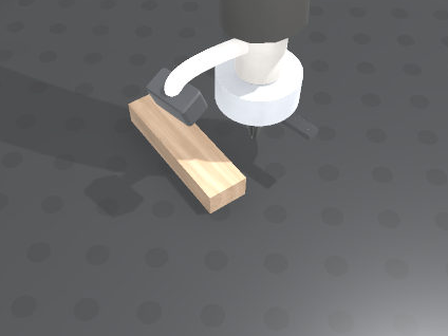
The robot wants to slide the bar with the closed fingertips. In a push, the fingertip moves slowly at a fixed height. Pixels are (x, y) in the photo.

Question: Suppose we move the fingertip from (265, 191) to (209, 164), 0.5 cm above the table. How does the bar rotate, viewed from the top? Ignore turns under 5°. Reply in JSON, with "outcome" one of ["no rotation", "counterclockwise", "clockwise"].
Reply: {"outcome": "clockwise"}
